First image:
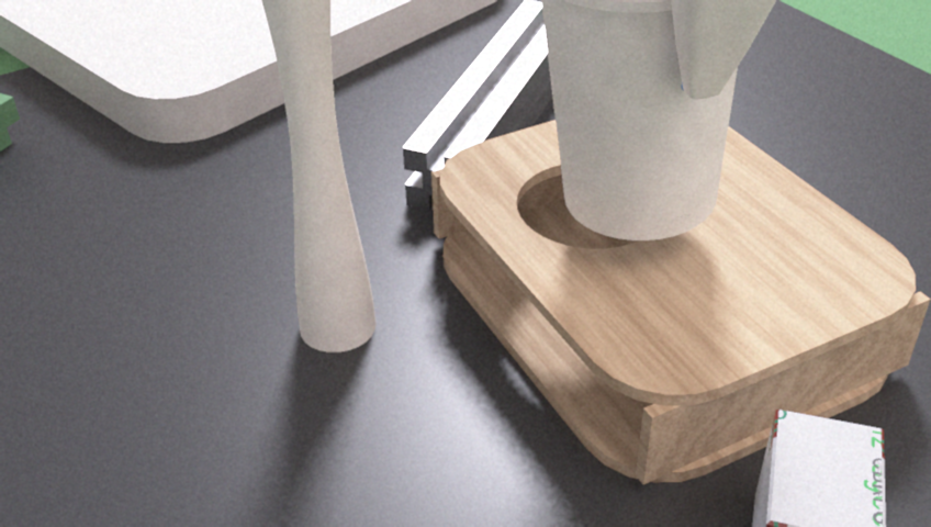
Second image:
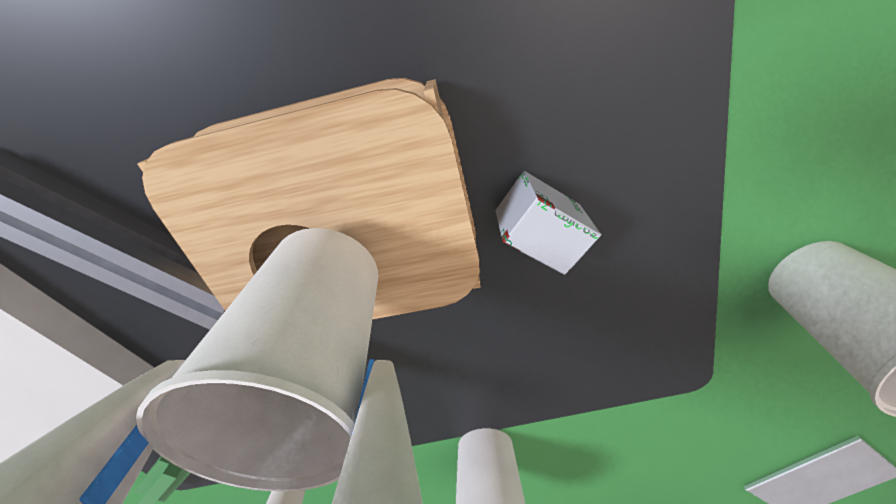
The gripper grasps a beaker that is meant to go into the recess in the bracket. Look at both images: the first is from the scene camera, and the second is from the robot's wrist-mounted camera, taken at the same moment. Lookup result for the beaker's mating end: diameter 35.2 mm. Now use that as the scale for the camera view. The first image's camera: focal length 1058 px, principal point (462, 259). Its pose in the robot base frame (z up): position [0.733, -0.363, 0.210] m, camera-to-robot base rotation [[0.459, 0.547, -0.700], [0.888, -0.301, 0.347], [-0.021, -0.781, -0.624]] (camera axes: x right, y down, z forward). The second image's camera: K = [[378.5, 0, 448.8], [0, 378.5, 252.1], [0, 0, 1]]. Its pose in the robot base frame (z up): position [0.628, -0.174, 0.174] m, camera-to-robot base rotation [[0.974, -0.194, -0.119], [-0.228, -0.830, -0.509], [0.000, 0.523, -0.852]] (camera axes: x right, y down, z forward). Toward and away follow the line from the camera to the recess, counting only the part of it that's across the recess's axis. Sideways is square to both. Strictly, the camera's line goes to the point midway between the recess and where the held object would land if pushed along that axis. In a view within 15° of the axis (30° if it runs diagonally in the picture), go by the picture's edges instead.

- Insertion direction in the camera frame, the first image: [0.02, 0.78, 0.62]
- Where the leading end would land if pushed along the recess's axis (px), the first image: (636, 232)
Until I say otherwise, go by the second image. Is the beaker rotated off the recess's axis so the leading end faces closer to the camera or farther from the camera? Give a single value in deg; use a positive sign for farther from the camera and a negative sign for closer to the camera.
-4
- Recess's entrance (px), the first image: (590, 203)
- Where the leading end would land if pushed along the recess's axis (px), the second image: (335, 254)
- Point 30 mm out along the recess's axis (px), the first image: (598, 97)
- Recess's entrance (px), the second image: (299, 268)
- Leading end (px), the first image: (640, 193)
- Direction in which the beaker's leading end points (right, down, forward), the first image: [0.09, 0.77, 0.63]
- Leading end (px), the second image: (326, 271)
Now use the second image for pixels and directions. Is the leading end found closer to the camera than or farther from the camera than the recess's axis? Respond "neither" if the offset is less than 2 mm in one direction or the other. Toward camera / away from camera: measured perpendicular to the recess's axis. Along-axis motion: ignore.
Closer
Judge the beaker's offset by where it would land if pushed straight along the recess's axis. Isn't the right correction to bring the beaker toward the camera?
No
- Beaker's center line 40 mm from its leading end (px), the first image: (642, 39)
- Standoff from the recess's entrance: 11.4 mm
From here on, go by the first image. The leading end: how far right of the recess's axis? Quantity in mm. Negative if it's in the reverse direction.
11.5
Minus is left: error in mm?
11.5 mm
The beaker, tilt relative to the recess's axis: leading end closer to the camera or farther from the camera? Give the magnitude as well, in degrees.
Farther, 1°
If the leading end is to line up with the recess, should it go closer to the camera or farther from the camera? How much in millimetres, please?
Farther, 10.7 mm
